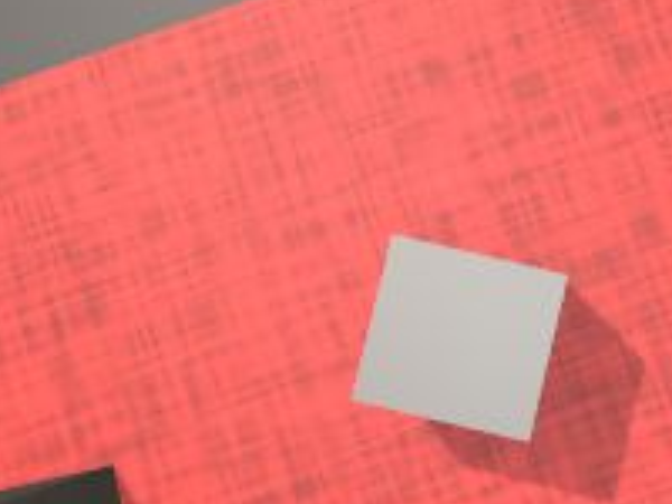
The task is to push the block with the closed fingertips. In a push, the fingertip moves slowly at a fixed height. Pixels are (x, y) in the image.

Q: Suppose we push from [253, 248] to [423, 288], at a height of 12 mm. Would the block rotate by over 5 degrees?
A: Yes

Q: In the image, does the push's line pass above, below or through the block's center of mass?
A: Above it

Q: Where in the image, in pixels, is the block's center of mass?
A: [472, 334]
